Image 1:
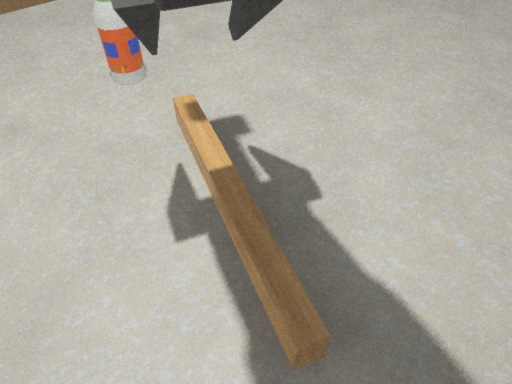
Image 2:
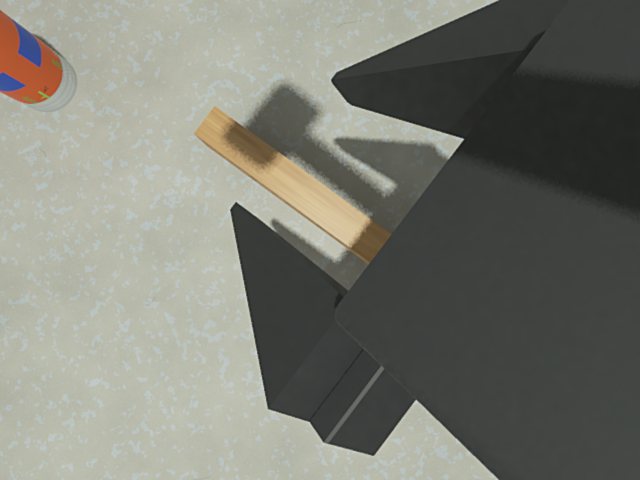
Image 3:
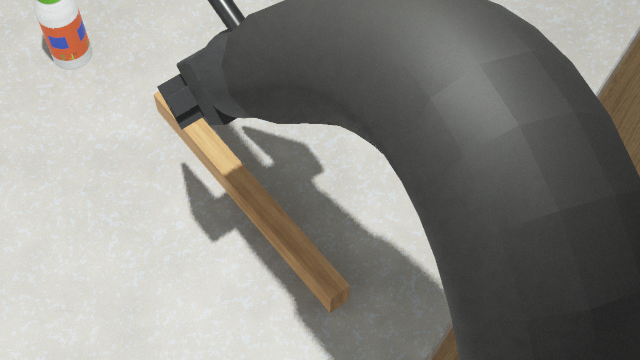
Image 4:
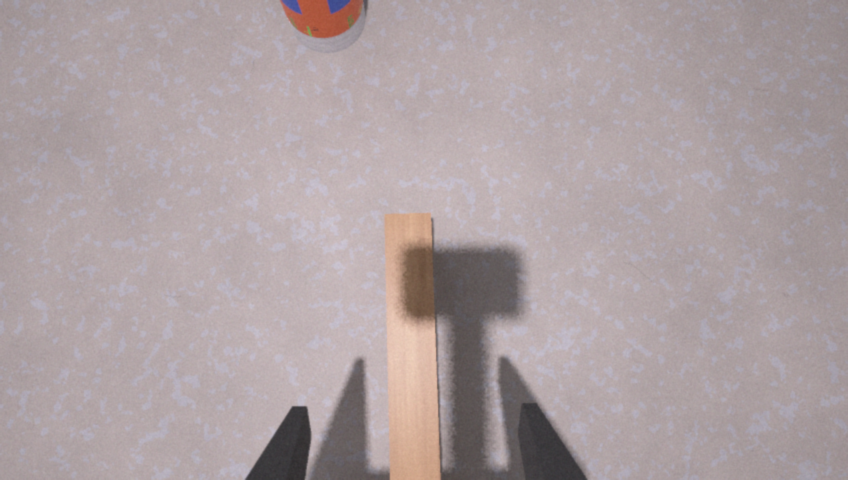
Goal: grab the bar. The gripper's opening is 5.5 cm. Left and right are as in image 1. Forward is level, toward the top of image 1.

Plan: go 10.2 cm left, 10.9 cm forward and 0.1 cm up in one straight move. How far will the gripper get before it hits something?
All the way
